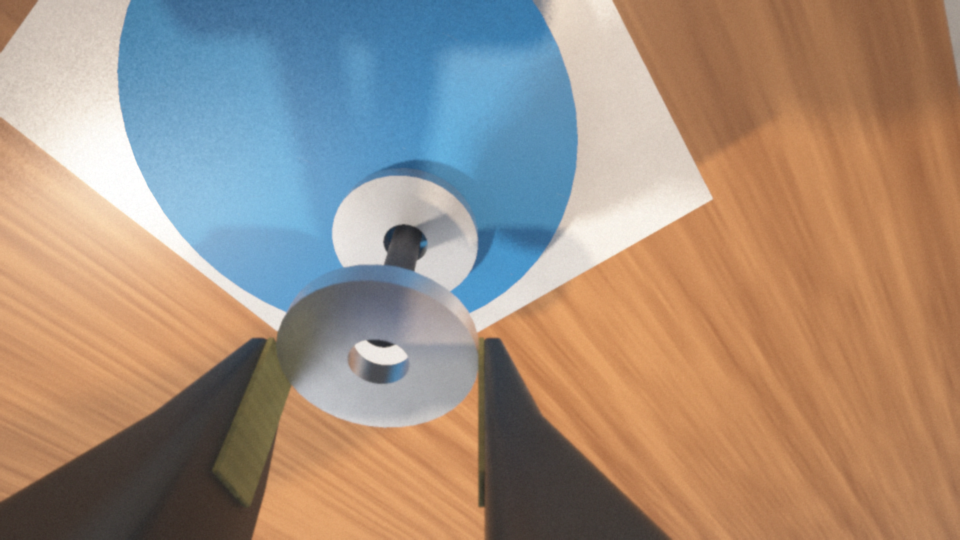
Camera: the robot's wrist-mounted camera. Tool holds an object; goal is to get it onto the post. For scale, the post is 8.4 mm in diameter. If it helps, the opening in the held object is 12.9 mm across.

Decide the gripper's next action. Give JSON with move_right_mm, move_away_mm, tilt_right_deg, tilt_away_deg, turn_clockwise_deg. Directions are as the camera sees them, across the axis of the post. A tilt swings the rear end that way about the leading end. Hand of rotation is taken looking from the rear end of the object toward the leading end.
{"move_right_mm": -0.9, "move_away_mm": -1.5, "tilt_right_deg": 0, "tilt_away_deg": 0, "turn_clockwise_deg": 0}
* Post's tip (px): [381, 333]
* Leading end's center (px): [383, 343]
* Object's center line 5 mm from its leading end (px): [379, 359]
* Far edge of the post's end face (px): [378, 347]
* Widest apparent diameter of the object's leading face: 193 px
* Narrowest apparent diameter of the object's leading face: 141 px
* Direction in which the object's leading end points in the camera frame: [0.00, -0.55, 0.83]
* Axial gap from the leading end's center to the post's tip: 1 mm
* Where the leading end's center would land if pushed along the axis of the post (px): [384, 339]
